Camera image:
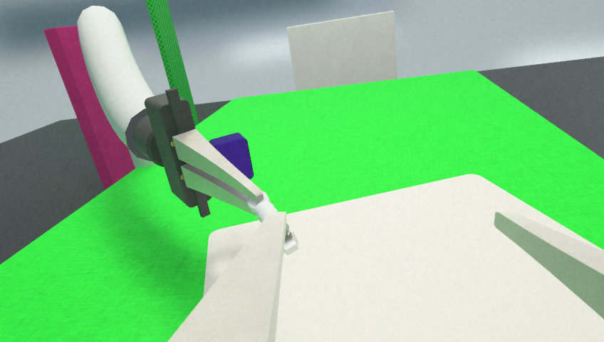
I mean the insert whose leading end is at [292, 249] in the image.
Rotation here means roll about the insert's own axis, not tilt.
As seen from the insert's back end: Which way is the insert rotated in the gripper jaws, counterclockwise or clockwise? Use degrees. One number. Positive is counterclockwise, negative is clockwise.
-14.3

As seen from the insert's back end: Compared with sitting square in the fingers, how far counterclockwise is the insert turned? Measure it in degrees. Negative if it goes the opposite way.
-14.3

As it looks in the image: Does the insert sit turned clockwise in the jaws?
No
